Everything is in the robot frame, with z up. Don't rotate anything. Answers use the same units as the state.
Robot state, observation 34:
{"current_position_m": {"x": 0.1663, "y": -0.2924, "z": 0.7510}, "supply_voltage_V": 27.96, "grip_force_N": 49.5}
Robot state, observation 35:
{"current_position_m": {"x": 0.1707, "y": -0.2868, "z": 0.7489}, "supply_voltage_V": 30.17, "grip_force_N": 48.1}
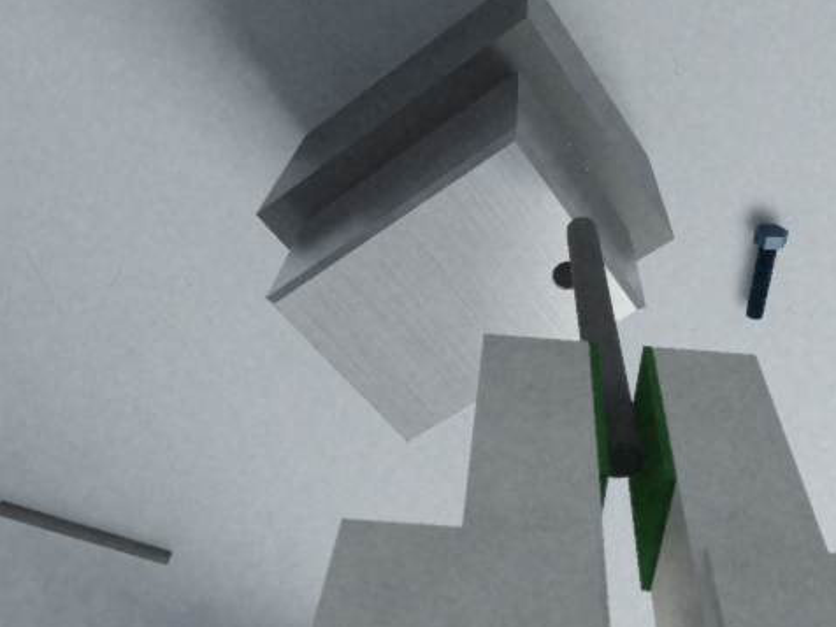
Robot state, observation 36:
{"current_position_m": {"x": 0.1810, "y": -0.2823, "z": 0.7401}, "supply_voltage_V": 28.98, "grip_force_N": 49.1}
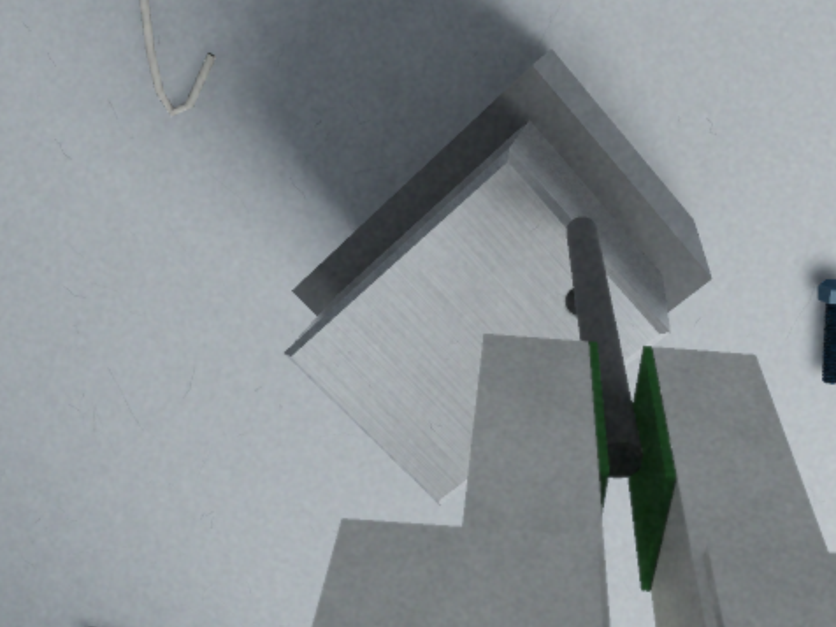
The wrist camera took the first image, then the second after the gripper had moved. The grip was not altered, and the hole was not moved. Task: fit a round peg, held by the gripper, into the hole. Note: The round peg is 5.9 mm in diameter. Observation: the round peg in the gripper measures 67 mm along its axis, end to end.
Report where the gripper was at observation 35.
{"x": 0.1707, "y": -0.2868, "z": 0.7489}
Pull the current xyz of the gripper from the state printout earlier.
{"x": 0.1810, "y": -0.2823, "z": 0.7401}
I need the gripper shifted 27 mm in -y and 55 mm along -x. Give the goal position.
{"x": 0.1260, "y": -0.3093, "z": 0.7401}
